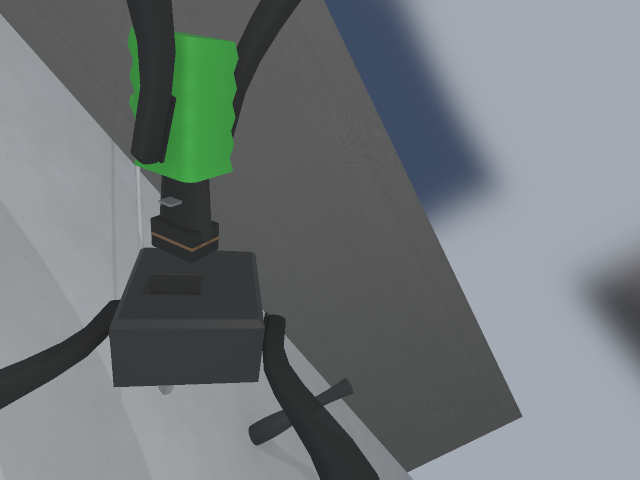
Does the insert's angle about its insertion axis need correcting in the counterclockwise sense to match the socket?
Yes.
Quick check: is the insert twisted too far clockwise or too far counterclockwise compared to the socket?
clockwise
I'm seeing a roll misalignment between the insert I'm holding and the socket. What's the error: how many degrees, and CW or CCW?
39° CW
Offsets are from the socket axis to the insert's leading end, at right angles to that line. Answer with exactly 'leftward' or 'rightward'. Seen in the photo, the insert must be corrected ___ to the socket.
leftward
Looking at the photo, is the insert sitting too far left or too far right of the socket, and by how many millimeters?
Too far right, 3.3 mm
